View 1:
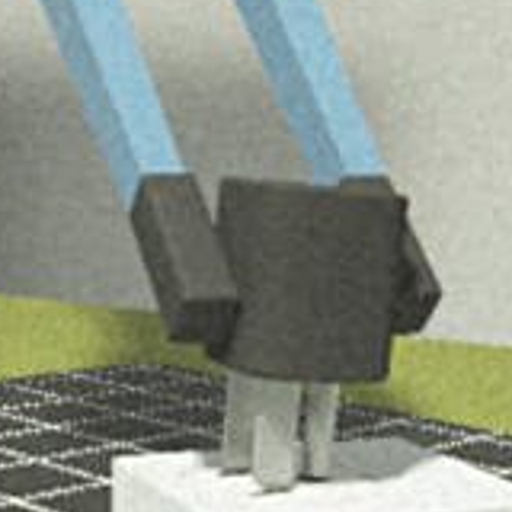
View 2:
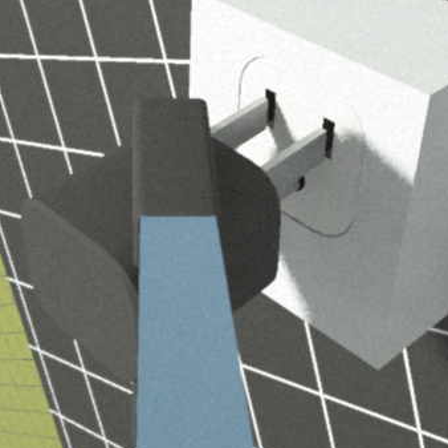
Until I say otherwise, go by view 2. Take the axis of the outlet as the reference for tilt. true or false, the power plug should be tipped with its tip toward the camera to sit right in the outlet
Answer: false
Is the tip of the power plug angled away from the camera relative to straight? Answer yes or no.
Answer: no
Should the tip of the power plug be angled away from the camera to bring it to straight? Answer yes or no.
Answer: yes
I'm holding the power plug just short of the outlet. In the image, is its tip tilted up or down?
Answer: Up
